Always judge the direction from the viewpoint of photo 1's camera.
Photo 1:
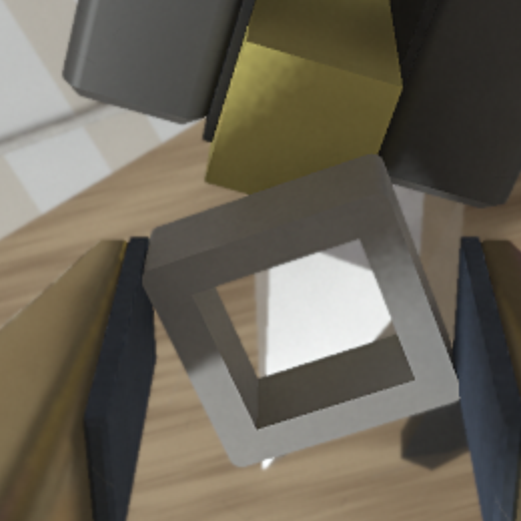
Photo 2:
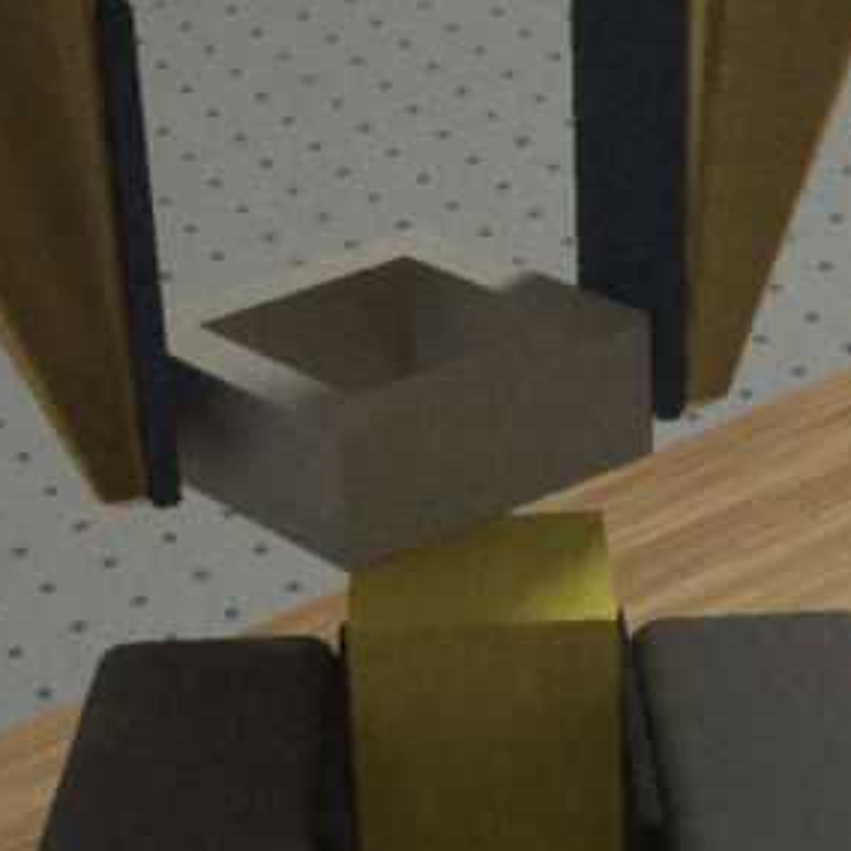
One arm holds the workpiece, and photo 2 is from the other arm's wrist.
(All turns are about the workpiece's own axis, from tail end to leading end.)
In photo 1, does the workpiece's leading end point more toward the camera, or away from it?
away
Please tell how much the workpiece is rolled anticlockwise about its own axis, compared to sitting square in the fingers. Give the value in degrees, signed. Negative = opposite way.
20
